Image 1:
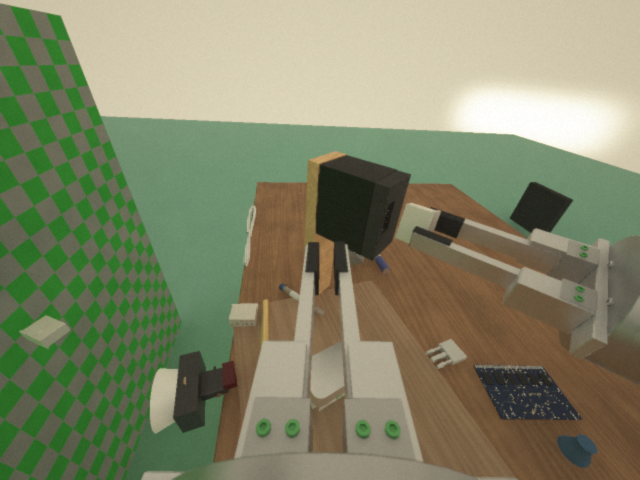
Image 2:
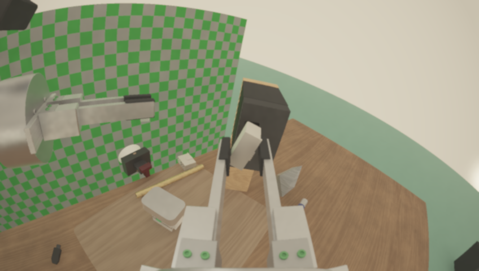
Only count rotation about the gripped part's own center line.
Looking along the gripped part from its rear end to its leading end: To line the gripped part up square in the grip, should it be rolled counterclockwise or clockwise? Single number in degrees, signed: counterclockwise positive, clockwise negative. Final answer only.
28
